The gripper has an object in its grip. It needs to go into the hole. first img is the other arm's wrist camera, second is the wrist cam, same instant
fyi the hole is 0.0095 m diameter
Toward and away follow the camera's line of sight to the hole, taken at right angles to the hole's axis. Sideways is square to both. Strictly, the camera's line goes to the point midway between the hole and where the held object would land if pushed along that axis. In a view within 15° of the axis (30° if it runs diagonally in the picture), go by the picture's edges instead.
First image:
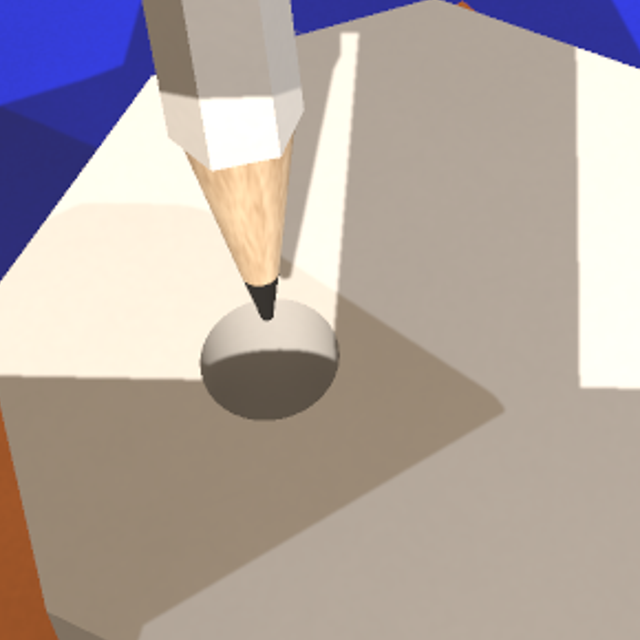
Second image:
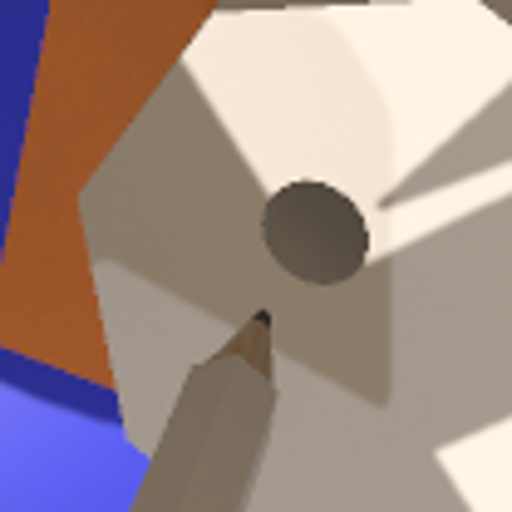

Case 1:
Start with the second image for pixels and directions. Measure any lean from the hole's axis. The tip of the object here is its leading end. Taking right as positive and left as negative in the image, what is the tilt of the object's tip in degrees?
-2.9°
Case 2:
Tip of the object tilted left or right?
Left
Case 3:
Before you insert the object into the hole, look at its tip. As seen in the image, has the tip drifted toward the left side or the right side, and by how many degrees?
The left side, 2.9 degrees
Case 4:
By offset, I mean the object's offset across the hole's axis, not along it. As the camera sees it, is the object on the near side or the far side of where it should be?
the far side
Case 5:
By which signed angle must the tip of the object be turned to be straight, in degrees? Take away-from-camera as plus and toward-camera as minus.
-8.9°
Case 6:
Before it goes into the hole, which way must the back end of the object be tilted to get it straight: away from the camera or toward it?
The back end must be tilted 8.9° away from the camera.
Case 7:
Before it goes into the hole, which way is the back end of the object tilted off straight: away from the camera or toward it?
The back end is tilted 8.9° toward the camera.
